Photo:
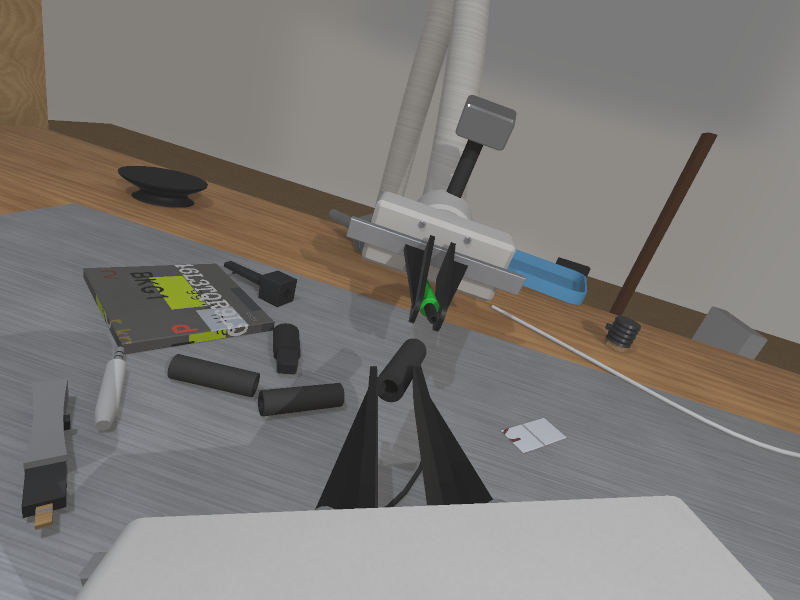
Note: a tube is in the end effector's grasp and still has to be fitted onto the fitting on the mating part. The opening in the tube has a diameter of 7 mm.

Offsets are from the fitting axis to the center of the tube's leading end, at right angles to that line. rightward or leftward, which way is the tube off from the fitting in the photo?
leftward

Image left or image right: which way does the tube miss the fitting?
Image left

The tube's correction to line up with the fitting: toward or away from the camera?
Toward

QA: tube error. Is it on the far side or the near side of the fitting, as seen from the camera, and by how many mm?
Far side, 3 mm

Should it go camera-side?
Yes.

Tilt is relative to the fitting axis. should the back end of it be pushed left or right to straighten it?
right

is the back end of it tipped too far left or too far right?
left

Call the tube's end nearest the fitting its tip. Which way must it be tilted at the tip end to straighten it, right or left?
left

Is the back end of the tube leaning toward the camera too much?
Yes
